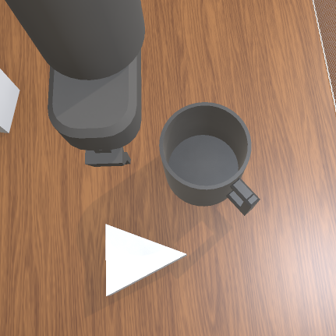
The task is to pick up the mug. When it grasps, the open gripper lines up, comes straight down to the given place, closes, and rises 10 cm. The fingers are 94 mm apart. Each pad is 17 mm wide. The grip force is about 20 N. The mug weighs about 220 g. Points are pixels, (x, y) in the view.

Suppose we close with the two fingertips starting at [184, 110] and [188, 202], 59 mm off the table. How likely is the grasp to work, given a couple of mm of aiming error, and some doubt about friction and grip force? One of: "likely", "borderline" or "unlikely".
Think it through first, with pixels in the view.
Way in: clear.
The fingers overlap it by 23 mm from their tips.
Width at the pads: 81 mm
Once gripped, the pads press on it about 10° from head-on.
Weight: about 220 g
Center of mass: [207, 164], 23 mm horizontally from the middle of where it's gripped
The pads can hold that.
Answer: likely
